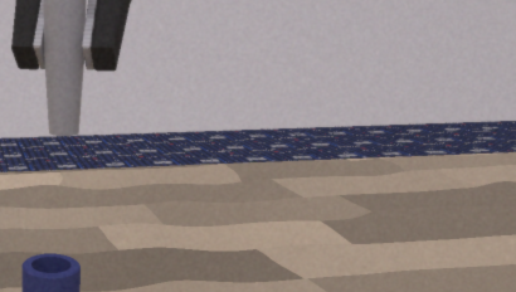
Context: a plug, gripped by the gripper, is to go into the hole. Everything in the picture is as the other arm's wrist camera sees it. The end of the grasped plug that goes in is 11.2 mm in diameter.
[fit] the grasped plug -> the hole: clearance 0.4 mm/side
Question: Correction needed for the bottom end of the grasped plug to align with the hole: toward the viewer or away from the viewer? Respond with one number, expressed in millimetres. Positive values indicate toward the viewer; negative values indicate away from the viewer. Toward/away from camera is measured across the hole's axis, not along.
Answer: 0
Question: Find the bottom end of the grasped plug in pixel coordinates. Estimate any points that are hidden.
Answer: [63, 132]
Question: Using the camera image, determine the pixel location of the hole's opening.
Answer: [51, 264]
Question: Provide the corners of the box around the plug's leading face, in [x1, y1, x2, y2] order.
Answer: [49, 129, 78, 136]
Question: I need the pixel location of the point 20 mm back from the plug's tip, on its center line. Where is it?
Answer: [64, 62]
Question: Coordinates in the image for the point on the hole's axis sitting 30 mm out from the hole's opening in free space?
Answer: [51, 168]
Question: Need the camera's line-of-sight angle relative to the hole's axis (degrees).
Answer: 66°
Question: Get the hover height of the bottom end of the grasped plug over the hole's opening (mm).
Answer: 41 mm
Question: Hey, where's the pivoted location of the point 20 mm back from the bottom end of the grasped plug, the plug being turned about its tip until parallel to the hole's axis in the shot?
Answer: [64, 62]
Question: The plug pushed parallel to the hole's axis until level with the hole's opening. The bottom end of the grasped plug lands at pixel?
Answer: [63, 265]
